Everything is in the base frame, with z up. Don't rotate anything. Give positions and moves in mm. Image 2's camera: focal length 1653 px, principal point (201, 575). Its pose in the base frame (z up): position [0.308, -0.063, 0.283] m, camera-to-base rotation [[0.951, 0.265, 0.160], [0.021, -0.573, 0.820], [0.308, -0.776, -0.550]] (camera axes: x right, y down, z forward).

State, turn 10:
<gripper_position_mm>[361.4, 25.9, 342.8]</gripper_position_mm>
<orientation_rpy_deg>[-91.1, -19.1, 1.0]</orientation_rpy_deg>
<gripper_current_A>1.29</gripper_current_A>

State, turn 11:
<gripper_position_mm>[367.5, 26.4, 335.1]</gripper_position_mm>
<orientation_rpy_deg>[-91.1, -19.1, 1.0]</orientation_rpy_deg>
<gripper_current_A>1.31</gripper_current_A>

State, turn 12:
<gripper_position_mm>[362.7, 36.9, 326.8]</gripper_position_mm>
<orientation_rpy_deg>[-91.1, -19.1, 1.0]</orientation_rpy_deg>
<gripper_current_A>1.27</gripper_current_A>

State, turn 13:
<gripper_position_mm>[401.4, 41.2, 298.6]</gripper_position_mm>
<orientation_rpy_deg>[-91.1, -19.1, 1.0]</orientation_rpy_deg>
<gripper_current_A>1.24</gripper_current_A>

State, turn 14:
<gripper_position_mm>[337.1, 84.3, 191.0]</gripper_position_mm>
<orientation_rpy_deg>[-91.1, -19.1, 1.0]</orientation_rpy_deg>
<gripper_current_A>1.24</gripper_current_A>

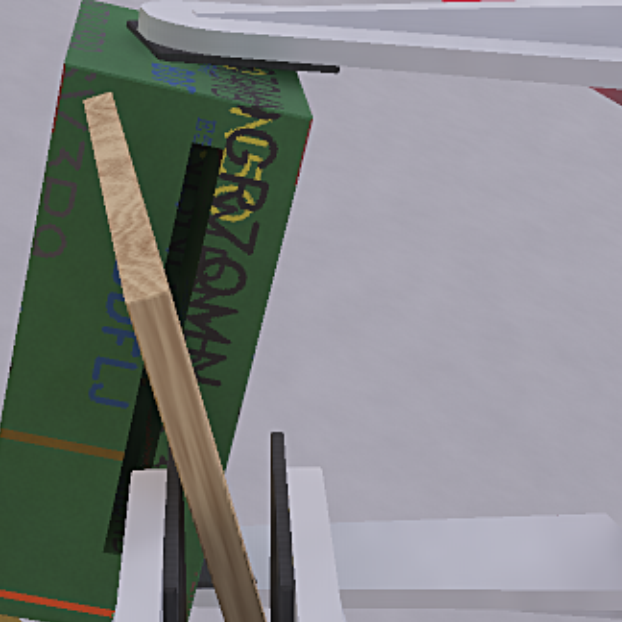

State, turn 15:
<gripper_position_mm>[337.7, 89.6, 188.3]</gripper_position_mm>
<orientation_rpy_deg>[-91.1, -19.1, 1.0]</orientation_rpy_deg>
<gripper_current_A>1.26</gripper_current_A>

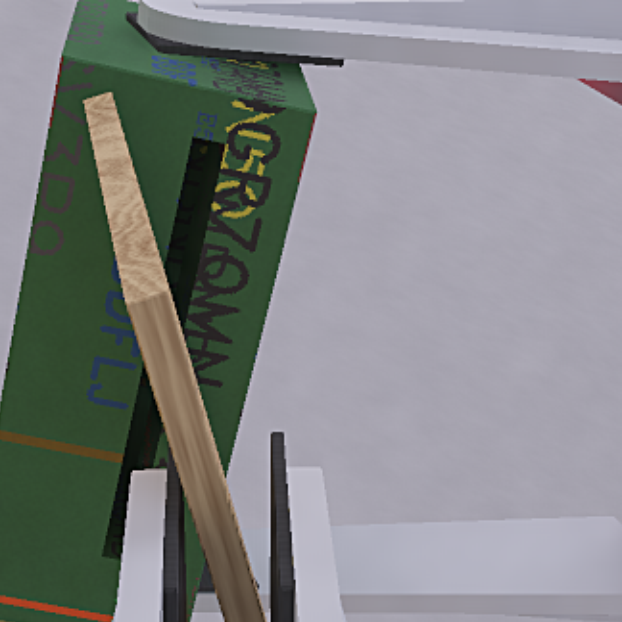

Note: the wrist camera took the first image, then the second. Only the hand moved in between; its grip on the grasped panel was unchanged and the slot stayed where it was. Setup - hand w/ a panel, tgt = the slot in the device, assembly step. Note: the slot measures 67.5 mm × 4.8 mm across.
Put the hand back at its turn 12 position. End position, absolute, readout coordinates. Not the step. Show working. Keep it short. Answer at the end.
Now at [337.7, 89.6, 188.3]
Move by [25.0, -52.7, 138.5]
x: 337.7 + 25.0 = 362.7
y: 89.6 - 52.7 = 36.9
z: 188.3 + 138.5 = 326.8
So: [362.7, 36.9, 326.8]
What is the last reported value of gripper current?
1.26 A
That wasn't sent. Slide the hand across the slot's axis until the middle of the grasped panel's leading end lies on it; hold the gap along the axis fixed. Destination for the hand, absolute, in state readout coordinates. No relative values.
[339.4, 88.6, 180.9]
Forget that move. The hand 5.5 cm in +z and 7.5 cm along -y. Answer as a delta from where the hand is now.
[0.0, -75.0, 55.0]
